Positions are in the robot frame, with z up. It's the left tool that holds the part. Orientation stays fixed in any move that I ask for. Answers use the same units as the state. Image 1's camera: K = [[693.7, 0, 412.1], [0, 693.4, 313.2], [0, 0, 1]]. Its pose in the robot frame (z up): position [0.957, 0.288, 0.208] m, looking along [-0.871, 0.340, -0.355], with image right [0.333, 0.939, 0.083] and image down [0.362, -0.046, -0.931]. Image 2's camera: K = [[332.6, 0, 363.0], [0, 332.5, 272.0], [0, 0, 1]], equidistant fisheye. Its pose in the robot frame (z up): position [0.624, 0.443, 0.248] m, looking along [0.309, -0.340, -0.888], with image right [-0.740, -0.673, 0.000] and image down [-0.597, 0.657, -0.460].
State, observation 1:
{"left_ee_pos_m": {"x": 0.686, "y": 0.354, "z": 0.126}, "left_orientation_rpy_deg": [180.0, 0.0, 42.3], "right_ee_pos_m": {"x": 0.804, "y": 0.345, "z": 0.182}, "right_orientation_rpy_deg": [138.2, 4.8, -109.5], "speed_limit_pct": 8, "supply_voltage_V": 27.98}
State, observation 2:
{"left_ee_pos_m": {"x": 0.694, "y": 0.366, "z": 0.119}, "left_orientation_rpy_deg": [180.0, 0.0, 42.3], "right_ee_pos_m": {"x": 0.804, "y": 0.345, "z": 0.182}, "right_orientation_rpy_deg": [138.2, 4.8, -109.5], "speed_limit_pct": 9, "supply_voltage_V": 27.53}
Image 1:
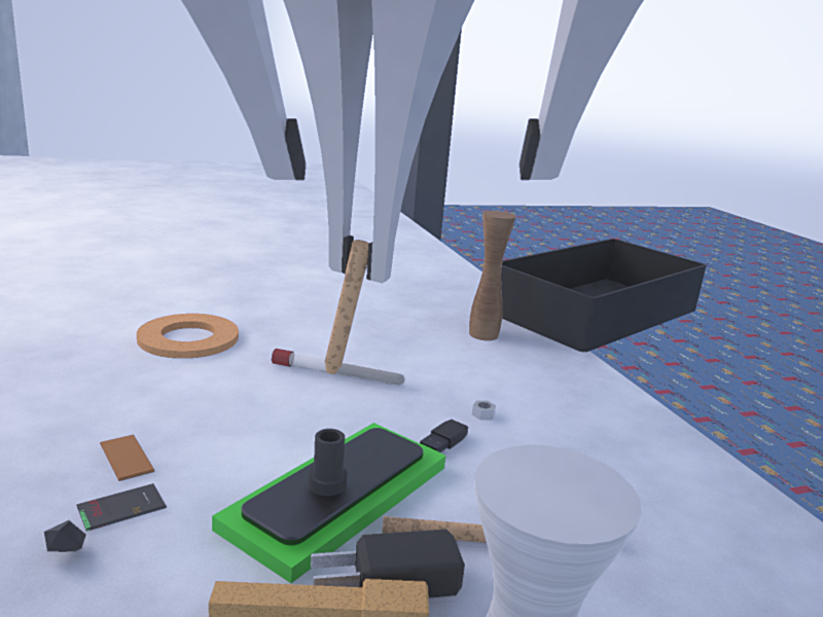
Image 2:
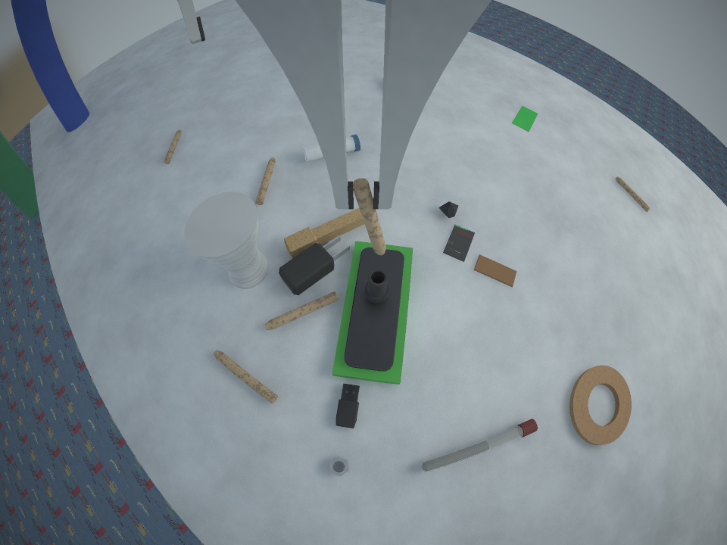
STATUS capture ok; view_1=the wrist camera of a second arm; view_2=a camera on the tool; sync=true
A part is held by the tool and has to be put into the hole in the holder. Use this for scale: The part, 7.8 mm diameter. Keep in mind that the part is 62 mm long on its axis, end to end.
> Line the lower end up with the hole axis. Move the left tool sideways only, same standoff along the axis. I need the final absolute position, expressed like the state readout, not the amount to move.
{"x": 0.694, "y": 0.367, "z": 0.119}
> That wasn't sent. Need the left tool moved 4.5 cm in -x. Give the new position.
{"x": 0.649, "y": 0.366, "z": 0.119}
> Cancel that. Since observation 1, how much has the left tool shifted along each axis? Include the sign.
{"x": 0.008, "y": 0.012, "z": -0.007}
